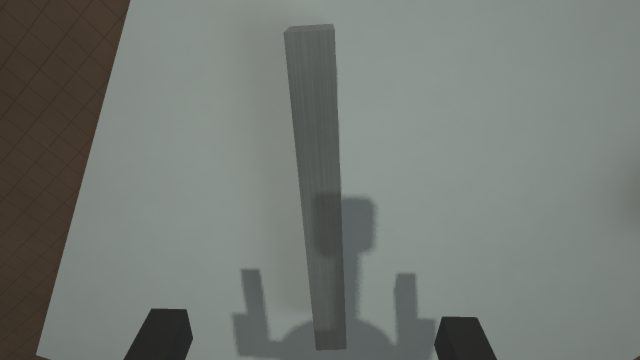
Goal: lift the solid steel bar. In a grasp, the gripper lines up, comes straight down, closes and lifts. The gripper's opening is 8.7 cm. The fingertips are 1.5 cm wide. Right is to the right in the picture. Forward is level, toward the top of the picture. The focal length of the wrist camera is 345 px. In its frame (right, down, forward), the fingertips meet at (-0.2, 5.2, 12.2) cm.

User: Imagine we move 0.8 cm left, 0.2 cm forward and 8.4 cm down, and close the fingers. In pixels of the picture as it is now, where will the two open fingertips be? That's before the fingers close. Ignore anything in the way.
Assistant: (226, 194) and (380, 199)

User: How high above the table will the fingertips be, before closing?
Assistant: 1.4 cm

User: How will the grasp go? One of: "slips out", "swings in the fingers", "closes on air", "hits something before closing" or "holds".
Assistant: holds

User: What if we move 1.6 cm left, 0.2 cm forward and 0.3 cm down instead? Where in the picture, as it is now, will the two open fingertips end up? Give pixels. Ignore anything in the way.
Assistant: (147, 311) and (392, 318)

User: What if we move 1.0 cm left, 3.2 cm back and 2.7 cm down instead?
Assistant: (200, 321) and (387, 326)

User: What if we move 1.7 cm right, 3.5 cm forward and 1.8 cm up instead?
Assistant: (210, 288) and (545, 298)

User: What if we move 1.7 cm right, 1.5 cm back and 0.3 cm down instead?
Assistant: (245, 342) and (473, 348)
